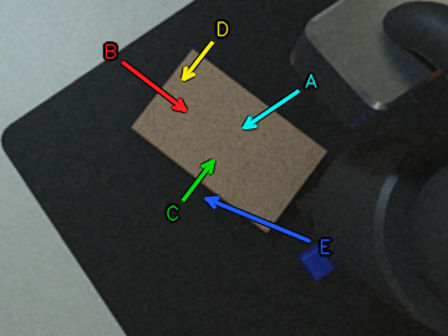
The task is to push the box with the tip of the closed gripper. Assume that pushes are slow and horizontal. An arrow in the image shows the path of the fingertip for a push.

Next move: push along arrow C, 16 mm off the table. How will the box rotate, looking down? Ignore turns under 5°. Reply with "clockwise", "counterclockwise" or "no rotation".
no rotation
